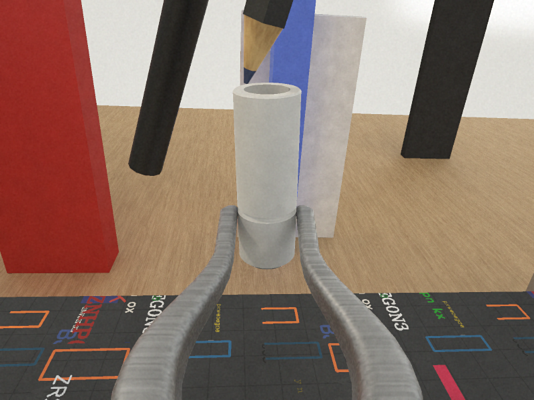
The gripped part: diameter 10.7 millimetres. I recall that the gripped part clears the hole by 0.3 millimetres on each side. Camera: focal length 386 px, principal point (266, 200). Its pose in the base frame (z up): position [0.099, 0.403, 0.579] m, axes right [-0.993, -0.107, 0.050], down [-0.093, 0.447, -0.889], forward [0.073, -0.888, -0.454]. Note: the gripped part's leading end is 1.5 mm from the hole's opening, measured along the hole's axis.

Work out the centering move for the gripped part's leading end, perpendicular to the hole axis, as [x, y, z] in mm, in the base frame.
[-5.0, -1.2, 0.3]
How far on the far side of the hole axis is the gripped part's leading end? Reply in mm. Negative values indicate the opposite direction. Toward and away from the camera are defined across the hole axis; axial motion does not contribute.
-0.5
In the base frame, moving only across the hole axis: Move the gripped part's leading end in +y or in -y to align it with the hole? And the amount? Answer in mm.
-y, 1.2 mm
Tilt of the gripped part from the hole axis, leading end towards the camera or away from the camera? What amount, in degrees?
Away, 6.0°
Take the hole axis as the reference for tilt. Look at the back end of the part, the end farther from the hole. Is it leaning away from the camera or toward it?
Toward it
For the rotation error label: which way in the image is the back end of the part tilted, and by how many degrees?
Right, 17.7°
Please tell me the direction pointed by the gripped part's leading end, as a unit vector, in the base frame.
[0.27, -0.08, -0.96]
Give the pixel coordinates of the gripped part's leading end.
(245, 83)
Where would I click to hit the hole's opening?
(266, 89)
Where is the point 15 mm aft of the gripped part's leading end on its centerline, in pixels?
(264, 17)
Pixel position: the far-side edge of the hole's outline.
(266, 84)
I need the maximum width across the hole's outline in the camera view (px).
47 px
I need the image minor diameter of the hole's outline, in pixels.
10 px
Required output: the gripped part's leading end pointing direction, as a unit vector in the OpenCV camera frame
[-0.31, 0.80, 0.52]
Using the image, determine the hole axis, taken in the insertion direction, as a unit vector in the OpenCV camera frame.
[0.00, 0.88, 0.47]
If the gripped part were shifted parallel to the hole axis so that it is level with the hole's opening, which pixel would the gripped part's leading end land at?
(245, 89)
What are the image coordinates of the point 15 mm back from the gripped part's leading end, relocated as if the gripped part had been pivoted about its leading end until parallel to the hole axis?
(244, 13)
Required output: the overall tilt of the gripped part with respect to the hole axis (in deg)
18.7°
